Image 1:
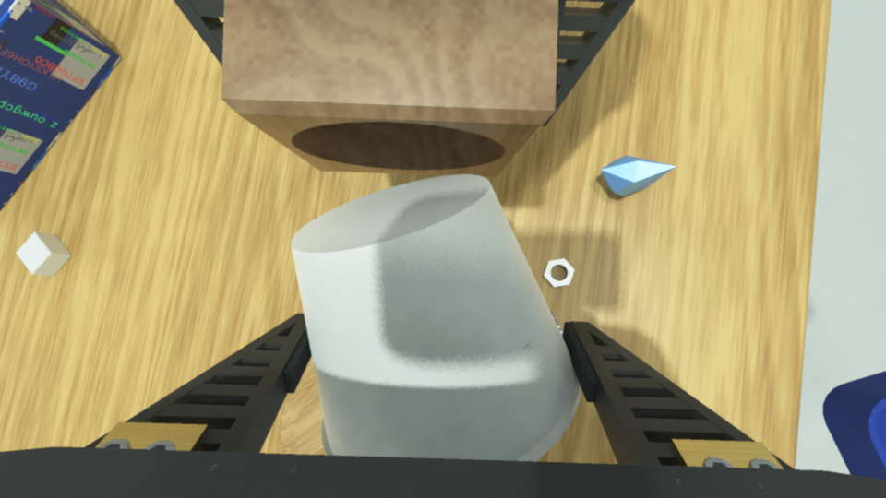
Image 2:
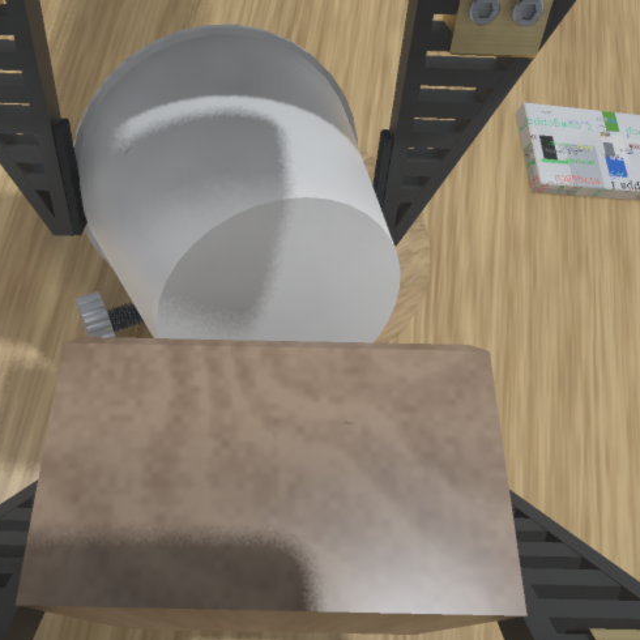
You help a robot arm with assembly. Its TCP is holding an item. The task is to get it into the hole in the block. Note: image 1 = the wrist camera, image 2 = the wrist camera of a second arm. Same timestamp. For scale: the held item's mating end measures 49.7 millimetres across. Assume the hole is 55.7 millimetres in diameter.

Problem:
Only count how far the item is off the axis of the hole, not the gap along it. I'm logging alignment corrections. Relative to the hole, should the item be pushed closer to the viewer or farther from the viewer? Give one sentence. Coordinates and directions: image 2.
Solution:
It should be pushed farther from the viewer.

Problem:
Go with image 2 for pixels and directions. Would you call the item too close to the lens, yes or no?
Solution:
Yes

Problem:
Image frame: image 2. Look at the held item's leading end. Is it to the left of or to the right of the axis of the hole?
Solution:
Right

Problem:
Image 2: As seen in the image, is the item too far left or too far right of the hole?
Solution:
Too far right

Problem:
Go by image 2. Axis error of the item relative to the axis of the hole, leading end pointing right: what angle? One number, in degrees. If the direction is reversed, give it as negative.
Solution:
+17

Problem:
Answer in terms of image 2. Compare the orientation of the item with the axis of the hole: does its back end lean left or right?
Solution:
Left

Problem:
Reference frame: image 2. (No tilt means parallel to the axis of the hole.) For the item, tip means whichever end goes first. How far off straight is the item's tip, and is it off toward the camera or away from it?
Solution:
21°, toward the camera
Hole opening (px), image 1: (400, 151)
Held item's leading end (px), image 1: (390, 208)
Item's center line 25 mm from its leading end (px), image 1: (419, 296)
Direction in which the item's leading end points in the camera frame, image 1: [-0.26, -0.90, -0.35]
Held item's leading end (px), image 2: (283, 311)
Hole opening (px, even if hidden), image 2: (275, 407)
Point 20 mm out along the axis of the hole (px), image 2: (277, 319)
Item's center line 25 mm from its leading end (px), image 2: (250, 243)
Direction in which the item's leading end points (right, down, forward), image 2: [0.28, 0.66, -0.70]
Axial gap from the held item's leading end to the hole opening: 16 mm
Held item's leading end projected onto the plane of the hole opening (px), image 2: (282, 387)
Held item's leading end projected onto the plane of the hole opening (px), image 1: (392, 141)
